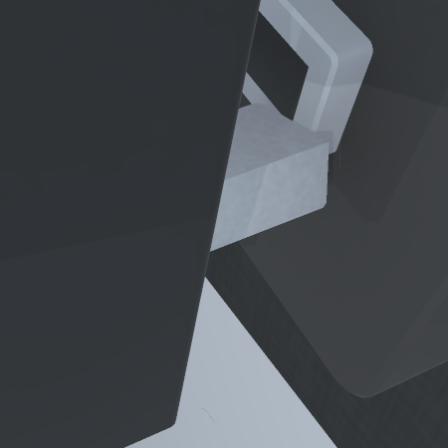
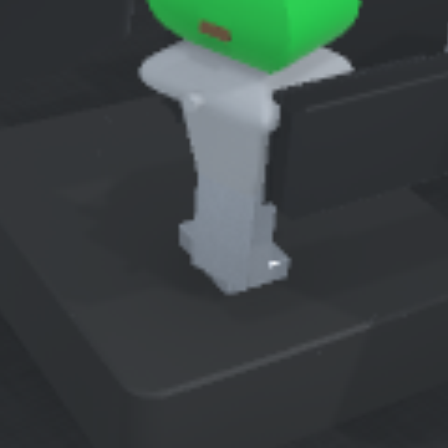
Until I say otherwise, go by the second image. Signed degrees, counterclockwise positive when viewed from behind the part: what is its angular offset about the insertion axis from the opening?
+22
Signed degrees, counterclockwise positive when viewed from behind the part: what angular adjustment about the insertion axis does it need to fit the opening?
-22
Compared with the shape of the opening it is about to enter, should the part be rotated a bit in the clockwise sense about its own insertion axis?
Yes
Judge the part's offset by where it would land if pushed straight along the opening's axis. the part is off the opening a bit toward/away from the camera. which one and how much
toward, 9.8 mm
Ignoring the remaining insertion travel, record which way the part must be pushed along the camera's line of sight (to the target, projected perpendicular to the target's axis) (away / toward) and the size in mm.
Away, 9.8 mm
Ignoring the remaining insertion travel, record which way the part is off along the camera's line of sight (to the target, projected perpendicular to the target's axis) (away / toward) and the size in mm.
Toward, 9.8 mm
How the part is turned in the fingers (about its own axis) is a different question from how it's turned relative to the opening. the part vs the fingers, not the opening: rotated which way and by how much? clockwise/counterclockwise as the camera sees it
counterclockwise, 22°
